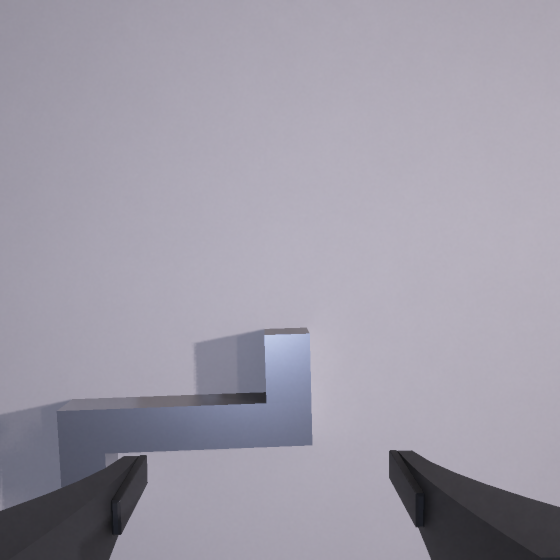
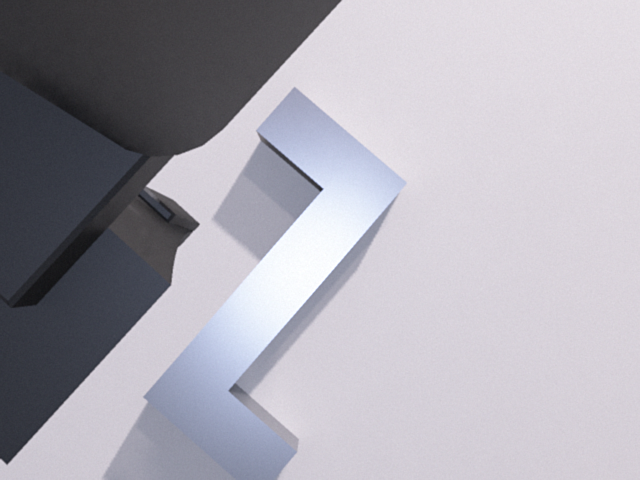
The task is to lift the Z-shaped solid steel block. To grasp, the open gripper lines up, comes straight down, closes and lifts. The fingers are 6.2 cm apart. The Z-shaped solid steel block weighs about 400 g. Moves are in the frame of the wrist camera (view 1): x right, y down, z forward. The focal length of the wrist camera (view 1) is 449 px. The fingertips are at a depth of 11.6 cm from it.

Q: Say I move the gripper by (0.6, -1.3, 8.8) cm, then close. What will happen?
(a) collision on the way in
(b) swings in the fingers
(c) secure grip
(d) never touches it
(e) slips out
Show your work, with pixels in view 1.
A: Open fingertips: (219, 356) and (355, 355)
Their height above the table: 0.6 cm
Way in: clear.
The fingers overlap it by 1.0 cm from their tips.
Width at the pads: 1.9 cm
Once gripped, the pads press on it head-on.
Weight: about 400 g
Center of mass: (189, 421), 5.3 cm horizontally from the middle of where it's gripped
The pads can hold that.
Answer: c

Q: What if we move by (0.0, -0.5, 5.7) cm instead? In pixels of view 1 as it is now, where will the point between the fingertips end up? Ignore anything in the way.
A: (272, 392)

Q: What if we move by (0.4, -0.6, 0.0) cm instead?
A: (283, 443)

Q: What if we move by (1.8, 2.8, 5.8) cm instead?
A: (318, 475)

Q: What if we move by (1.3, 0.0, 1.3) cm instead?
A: (314, 447)
